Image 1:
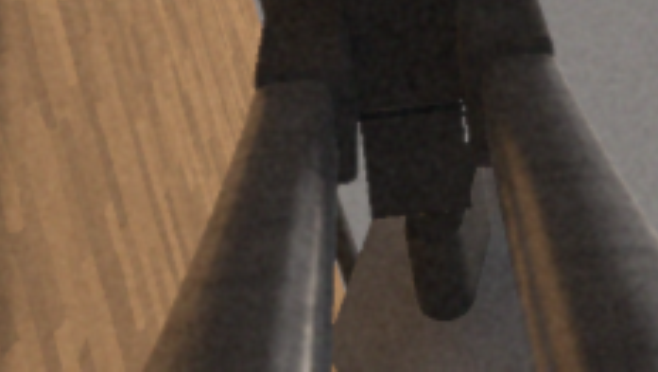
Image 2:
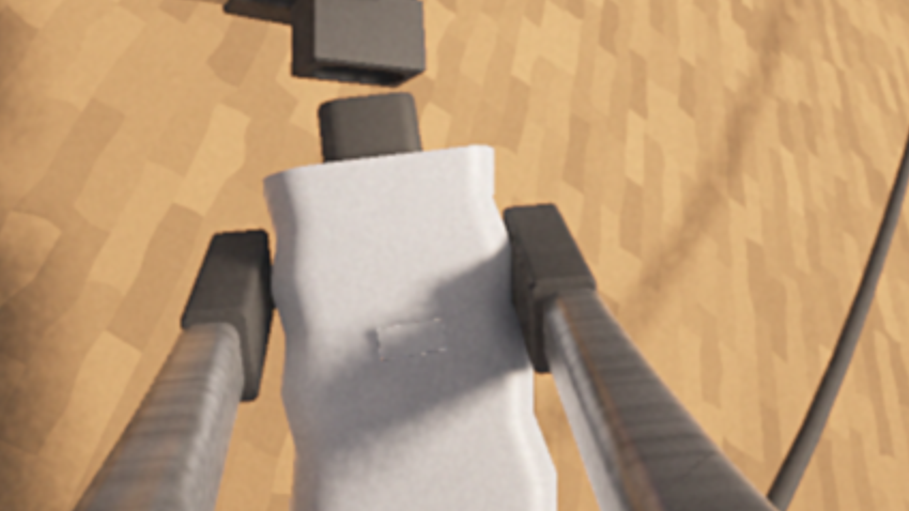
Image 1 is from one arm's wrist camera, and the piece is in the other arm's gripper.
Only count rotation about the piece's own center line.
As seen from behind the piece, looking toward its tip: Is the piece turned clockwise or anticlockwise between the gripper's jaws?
Clockwise
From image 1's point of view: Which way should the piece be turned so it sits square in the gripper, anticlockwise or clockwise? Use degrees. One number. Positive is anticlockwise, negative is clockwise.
-8.6
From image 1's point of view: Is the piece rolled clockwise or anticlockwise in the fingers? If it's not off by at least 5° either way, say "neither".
Anticlockwise
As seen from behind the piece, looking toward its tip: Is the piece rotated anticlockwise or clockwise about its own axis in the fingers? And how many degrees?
Clockwise, 8.6°
